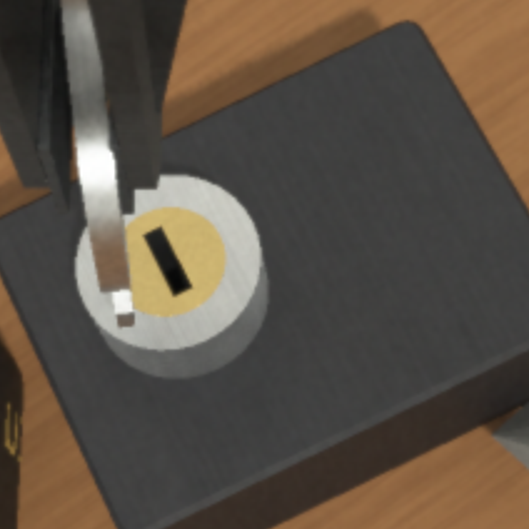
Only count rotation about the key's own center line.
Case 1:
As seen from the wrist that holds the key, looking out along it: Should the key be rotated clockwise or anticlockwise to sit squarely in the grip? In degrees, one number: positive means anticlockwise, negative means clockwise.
-8
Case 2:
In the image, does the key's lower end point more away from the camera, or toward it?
away
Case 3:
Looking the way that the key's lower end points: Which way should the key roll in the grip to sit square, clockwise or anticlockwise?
clockwise
